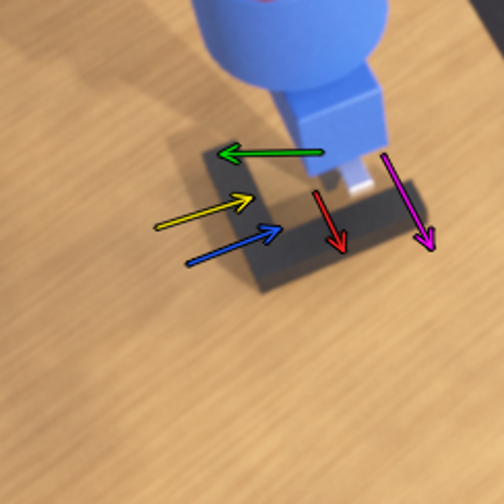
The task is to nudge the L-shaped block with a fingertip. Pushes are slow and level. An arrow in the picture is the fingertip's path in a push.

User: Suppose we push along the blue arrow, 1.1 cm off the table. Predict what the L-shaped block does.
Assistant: It slides along with almost no turn.
